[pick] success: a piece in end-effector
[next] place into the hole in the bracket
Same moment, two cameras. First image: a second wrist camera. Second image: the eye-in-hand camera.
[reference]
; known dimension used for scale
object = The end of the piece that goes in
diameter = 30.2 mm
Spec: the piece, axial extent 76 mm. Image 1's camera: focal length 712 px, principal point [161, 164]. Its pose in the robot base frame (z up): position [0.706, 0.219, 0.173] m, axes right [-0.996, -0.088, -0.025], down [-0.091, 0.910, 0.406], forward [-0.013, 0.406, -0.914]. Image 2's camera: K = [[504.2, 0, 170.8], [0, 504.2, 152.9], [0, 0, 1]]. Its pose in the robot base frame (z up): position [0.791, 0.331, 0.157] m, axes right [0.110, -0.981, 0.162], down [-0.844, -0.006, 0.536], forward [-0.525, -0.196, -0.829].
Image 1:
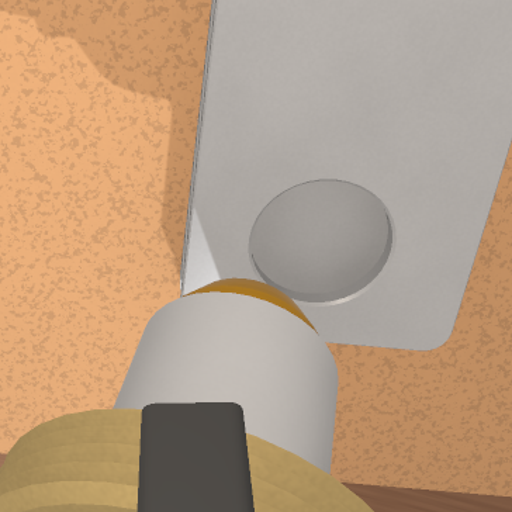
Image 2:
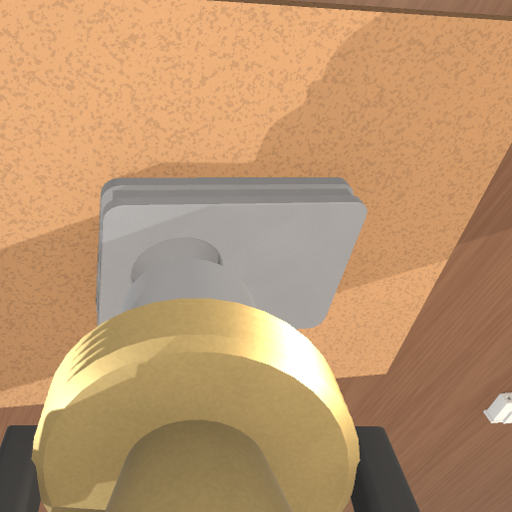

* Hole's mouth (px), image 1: [321, 245]
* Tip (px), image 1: [246, 323]
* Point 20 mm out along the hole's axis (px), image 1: [340, 298]
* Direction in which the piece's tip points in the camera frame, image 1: [0.27, -0.54, 0.80]
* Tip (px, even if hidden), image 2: [187, 294]
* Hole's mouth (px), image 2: [177, 273]
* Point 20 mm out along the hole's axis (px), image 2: [188, 320]
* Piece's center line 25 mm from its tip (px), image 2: [190, 357]
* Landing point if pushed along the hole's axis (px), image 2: [172, 232]
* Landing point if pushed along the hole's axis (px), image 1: [237, 252]
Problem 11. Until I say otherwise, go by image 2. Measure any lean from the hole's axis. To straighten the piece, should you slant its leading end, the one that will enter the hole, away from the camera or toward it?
toward
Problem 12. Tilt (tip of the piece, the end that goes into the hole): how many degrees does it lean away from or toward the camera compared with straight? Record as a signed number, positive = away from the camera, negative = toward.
16°
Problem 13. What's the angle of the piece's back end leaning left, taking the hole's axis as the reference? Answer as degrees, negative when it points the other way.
7
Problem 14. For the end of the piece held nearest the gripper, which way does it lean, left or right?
left
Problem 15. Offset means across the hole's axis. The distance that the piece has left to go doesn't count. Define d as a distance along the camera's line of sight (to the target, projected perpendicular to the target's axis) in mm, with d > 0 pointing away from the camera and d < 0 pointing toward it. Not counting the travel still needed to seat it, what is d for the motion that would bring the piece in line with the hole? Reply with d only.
18.5
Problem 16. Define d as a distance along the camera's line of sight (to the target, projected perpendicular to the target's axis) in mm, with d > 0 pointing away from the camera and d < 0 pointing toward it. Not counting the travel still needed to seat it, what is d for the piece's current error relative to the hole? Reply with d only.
-18.5
